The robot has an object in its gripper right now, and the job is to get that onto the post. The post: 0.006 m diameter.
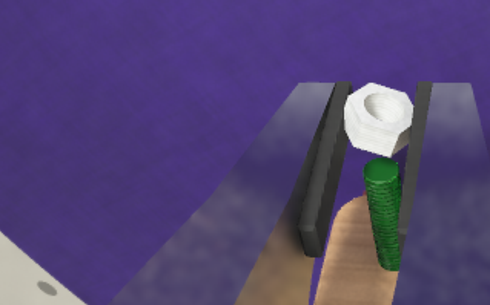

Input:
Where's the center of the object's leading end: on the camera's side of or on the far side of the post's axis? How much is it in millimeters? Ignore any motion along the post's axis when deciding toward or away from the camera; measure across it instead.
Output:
0 mm
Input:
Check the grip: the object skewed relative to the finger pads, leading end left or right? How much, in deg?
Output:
Left, 21°
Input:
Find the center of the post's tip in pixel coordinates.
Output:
(380,169)
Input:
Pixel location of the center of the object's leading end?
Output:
(375,132)
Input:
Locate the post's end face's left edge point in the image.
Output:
(362,171)
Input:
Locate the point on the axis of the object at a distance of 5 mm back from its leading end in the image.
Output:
(384,107)
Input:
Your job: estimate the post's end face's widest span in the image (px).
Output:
36 px
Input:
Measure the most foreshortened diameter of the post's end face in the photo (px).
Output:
25 px
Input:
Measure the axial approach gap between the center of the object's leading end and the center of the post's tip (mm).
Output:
8 mm
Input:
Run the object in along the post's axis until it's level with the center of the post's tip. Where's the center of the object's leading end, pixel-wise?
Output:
(380,169)
